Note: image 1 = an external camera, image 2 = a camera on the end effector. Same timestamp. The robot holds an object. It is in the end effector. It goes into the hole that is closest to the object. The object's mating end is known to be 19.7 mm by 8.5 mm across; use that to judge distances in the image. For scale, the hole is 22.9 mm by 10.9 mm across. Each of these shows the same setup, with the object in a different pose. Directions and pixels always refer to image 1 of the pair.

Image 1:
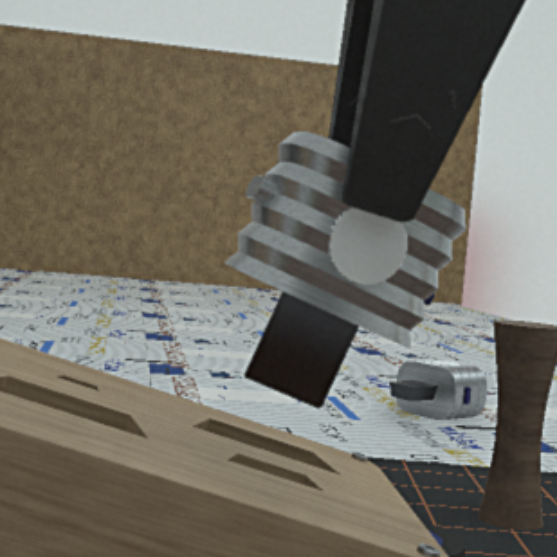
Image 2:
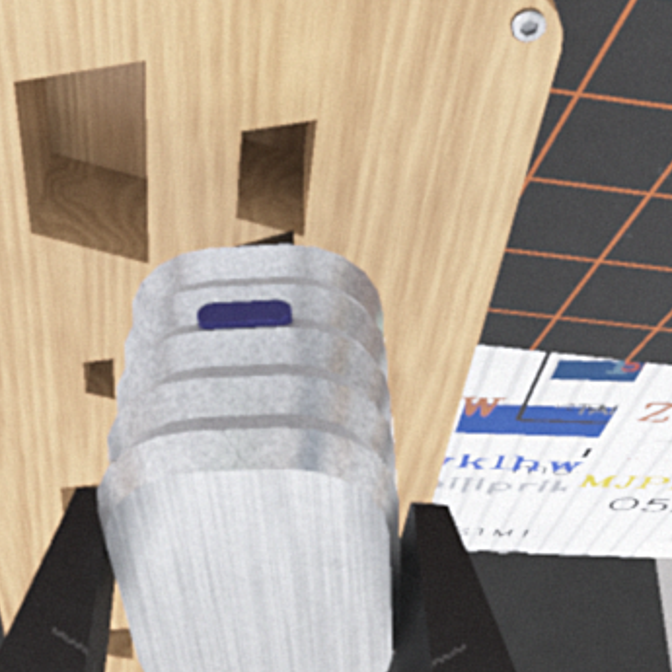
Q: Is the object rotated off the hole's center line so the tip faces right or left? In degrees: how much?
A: left, 5°
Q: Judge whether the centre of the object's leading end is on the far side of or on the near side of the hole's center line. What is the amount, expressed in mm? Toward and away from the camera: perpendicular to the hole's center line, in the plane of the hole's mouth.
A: near side, 0.7 mm
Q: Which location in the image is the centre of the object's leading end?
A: [278, 389]
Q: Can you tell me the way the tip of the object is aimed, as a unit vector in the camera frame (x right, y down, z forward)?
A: [-0.42, 0.91, -0.01]

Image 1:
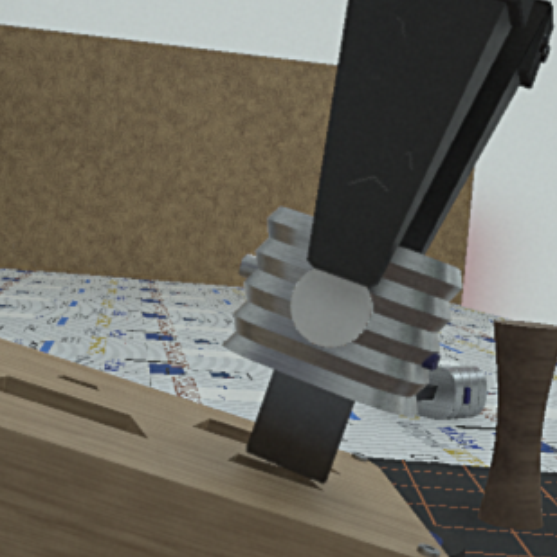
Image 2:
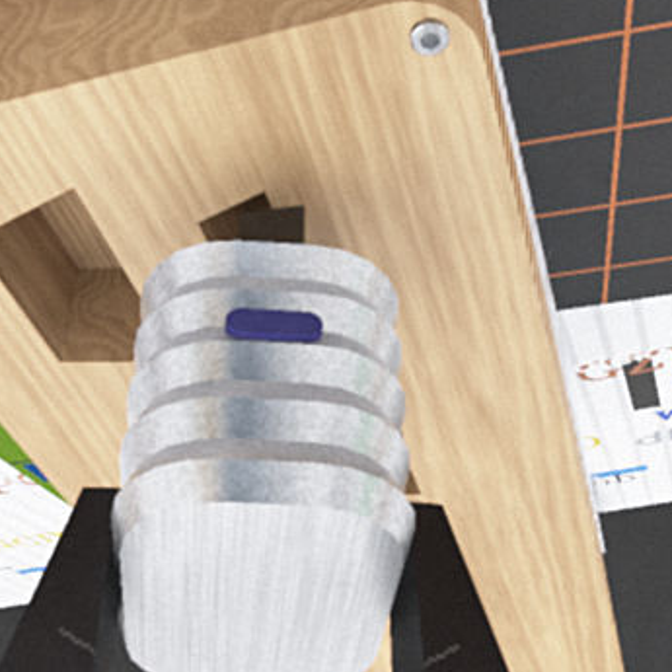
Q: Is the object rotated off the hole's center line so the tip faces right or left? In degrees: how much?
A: 0°
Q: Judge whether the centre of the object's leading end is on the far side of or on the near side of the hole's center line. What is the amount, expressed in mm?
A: near side, 2.6 mm
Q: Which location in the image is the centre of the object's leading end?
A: [289, 466]
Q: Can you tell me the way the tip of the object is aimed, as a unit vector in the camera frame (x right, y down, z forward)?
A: [-0.34, 0.94, 0.02]

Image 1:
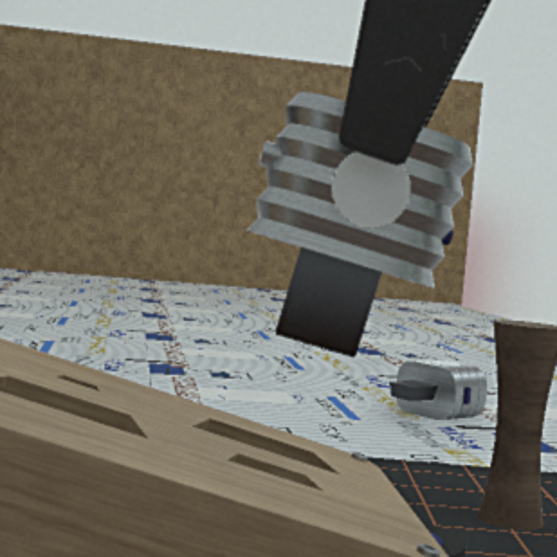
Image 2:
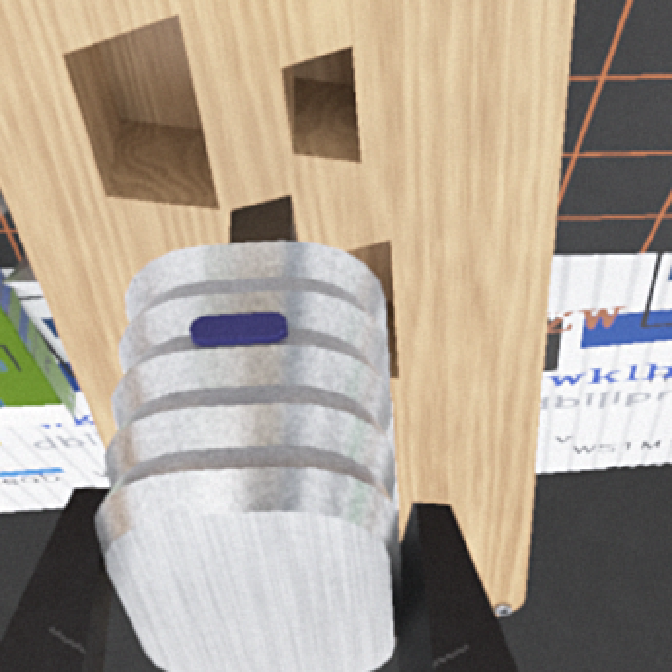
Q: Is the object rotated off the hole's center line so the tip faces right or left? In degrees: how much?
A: right, 2°
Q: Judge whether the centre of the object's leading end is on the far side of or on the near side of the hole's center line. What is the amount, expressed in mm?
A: far side, 7.8 mm
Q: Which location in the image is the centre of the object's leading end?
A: [312, 344]
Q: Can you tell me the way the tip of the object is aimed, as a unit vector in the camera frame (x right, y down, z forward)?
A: [-0.29, 0.96, 0.01]

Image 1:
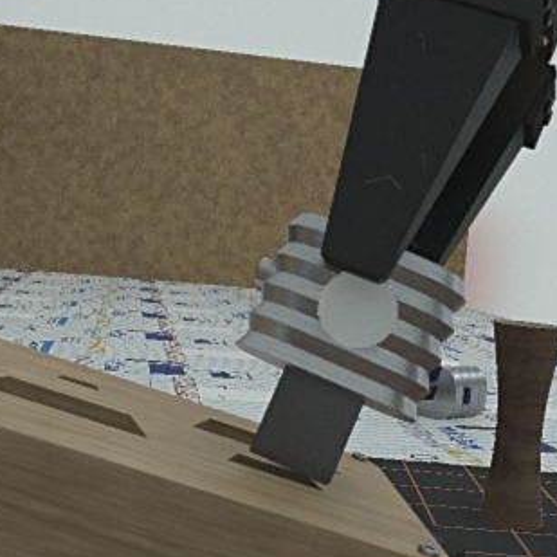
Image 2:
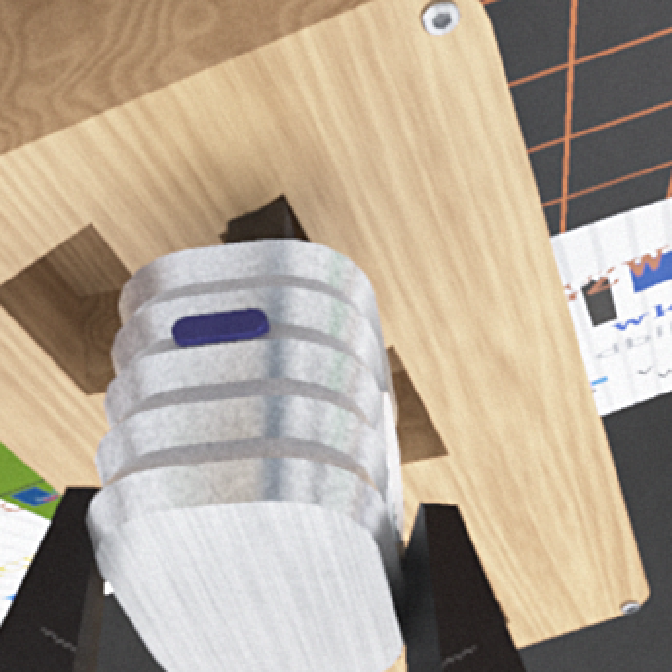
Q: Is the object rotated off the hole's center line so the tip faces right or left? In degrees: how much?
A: left, 4°
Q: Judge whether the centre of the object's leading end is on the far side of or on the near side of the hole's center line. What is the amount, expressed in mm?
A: far side, 0.7 mm
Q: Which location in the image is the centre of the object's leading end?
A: [288, 468]
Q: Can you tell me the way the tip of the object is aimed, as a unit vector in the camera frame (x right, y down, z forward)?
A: [-0.40, 0.90, -0.16]
